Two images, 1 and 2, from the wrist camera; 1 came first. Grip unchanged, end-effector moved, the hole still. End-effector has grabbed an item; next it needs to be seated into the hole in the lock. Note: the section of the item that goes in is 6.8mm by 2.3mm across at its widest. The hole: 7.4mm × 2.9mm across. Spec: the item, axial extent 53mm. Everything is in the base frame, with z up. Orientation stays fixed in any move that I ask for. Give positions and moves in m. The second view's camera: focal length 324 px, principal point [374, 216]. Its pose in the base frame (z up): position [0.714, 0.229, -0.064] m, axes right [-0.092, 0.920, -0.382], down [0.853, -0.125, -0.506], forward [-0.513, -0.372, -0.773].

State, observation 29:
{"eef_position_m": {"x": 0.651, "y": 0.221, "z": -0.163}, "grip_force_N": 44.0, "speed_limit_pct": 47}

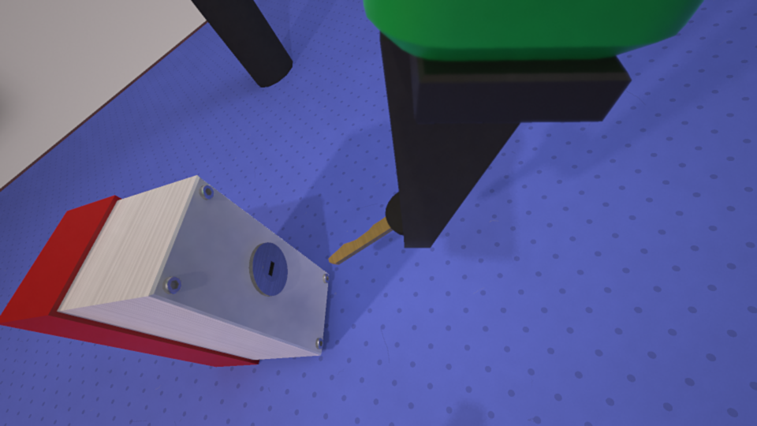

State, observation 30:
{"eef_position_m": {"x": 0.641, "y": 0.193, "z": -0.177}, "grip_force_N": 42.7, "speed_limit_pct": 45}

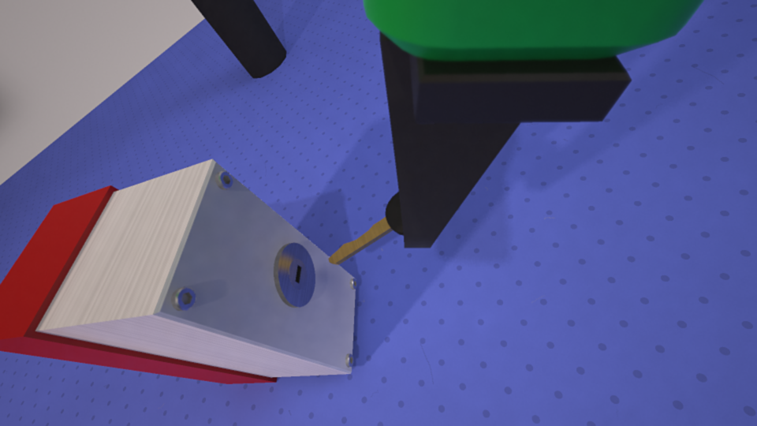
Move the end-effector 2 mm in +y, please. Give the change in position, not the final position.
{"x": 0.000, "y": 0.002, "z": 0.000}
